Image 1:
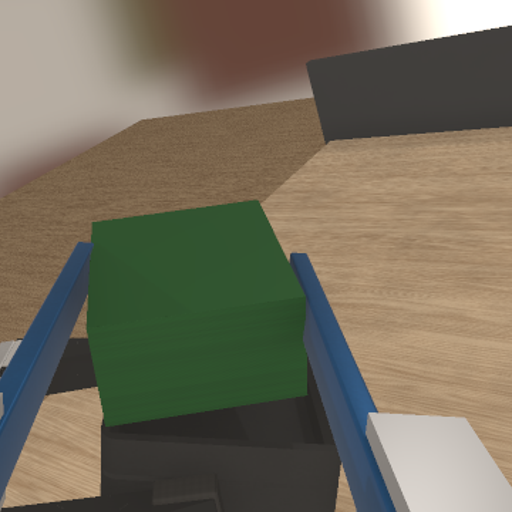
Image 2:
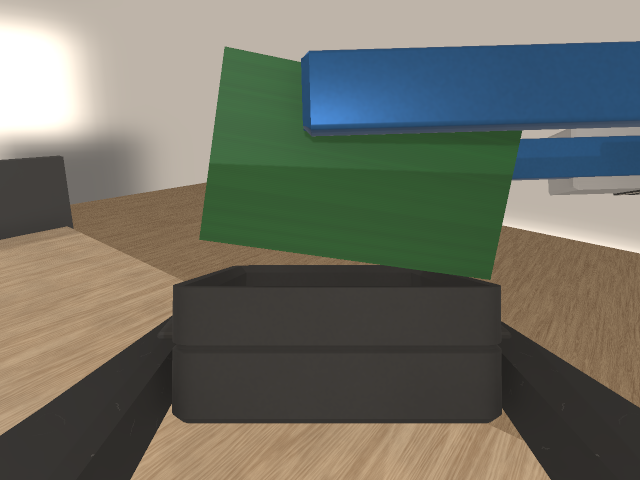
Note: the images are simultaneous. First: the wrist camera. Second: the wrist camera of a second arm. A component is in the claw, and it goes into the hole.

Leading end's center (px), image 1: (194, 344)
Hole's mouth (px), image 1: (219, 373)
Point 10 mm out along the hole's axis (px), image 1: (221, 342)
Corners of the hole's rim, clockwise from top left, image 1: (139, 324), (296, 332), (326, 439), (118, 427)
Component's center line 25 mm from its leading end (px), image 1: (186, 270)
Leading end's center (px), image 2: (329, 238)
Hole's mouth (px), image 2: (331, 273)
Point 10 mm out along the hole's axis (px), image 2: (331, 232)
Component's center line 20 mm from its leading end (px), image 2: (344, 151)
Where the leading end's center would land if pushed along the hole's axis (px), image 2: (329, 275)
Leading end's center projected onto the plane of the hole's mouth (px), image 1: (193, 370)
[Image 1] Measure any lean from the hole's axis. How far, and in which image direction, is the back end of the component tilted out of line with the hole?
7° to the left
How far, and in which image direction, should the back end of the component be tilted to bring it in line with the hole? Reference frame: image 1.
7° to the right
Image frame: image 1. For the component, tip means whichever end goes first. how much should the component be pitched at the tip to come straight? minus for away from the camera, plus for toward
+10°
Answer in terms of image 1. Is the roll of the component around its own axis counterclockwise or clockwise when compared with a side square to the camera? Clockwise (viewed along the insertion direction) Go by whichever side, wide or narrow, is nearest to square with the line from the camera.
Counterclockwise
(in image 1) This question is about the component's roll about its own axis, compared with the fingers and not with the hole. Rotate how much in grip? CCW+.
-8°
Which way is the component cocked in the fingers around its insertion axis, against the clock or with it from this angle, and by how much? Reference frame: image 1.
Against the clock, 8°
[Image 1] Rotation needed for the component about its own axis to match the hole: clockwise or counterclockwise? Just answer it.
Clockwise
